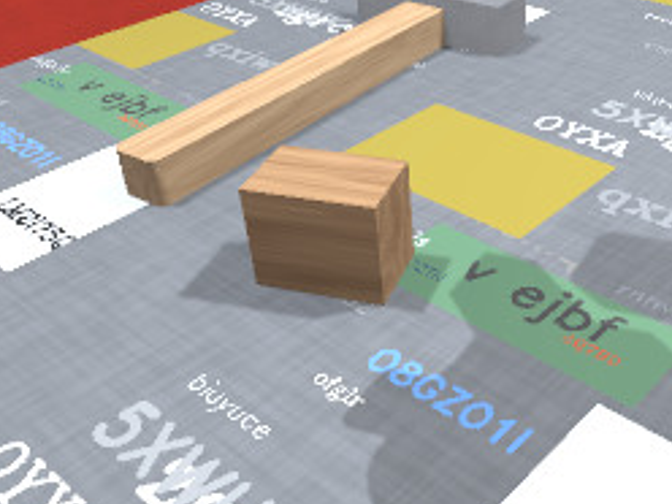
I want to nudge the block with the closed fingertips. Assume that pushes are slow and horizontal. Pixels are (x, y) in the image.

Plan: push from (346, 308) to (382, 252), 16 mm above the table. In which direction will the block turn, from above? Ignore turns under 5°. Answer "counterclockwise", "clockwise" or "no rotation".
counterclockwise
